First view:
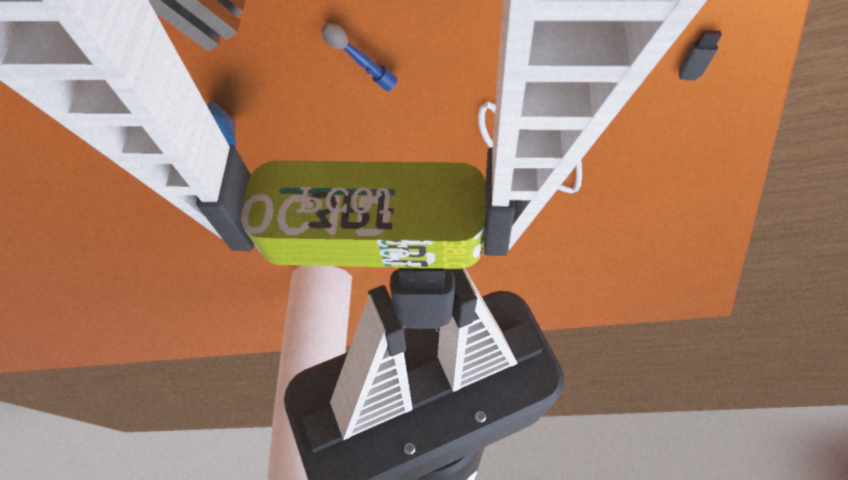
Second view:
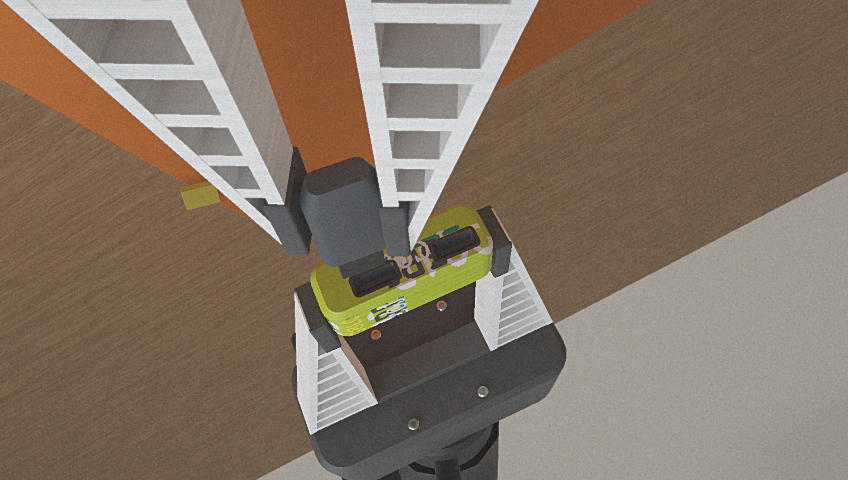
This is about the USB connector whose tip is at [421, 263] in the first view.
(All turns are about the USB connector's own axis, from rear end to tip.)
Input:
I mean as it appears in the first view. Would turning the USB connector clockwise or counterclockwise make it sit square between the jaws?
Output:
Counterclockwise
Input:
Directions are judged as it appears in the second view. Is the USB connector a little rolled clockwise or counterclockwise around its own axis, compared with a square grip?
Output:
Counterclockwise
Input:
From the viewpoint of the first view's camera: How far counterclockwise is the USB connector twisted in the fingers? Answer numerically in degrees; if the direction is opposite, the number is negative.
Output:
-24
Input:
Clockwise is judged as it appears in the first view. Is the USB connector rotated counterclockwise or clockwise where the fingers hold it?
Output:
Clockwise
